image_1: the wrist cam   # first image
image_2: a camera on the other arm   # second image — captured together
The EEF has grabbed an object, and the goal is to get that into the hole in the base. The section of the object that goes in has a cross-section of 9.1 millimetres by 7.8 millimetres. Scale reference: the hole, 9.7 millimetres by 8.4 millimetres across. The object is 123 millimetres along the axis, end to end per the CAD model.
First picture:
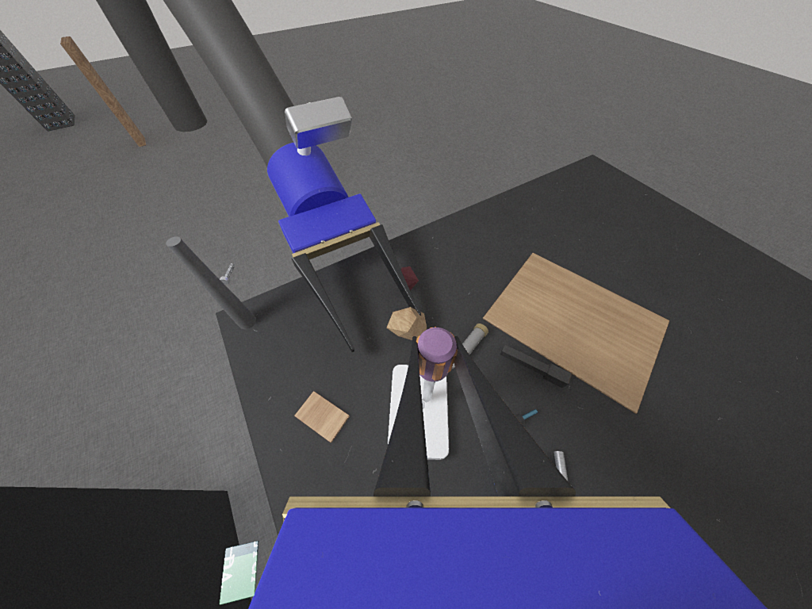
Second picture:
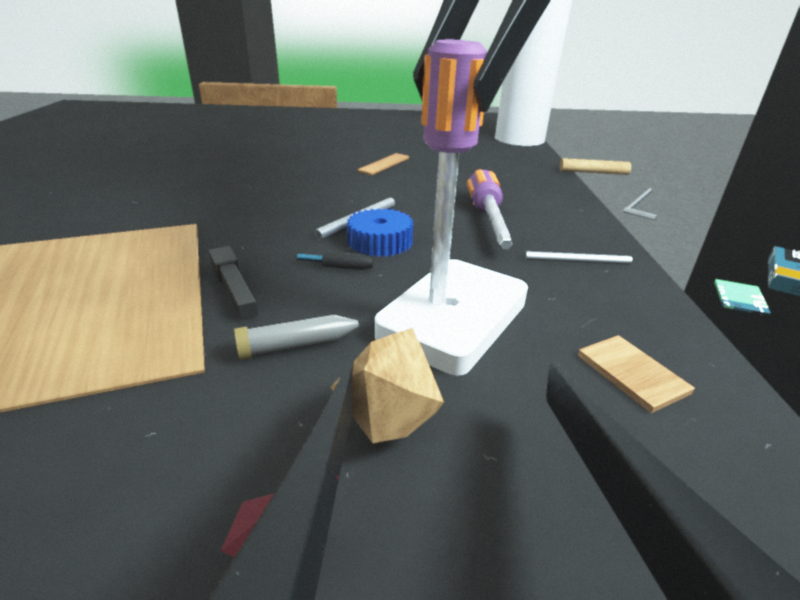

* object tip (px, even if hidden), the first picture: (426, 398)
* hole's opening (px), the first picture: (420, 404)
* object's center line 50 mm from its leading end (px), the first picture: (429, 381)
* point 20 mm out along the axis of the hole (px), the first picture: (421, 399)
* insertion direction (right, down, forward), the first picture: [0.00, 0.55, 0.84]
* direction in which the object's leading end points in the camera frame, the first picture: [0.00, 0.55, 0.84]
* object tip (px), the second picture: (436, 301)
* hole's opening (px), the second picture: (450, 300)
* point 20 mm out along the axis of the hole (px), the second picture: (453, 268)
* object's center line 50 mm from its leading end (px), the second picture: (444, 214)
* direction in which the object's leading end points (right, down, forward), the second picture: [-0.03, 0.83, 0.55]
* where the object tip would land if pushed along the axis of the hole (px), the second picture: (436, 302)
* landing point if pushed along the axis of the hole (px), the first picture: (426, 398)
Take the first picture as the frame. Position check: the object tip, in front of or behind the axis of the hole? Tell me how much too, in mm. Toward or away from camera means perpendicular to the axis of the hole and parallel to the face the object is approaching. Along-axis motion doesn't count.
behind, 7 mm
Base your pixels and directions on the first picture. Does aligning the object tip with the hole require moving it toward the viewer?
yes
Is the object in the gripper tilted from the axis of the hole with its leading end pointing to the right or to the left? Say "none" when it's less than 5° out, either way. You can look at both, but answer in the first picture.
none
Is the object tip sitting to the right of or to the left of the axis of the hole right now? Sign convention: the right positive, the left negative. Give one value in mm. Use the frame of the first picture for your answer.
4
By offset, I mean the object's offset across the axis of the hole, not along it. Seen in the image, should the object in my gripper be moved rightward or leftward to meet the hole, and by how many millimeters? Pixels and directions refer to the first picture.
Leftward, 4 mm
